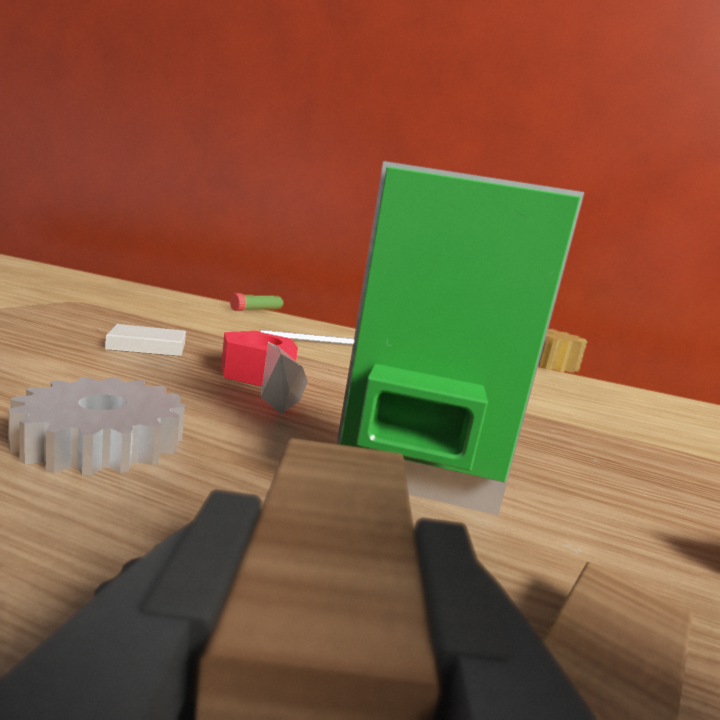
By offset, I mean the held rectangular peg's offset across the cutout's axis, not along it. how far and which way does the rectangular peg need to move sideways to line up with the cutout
13.1 mm right
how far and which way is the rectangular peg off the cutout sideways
13.1 mm left
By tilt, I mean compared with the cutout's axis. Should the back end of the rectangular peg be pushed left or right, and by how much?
Left, 8°
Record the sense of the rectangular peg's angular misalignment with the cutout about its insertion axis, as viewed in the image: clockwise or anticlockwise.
anticlockwise
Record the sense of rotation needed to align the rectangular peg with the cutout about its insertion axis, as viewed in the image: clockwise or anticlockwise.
clockwise
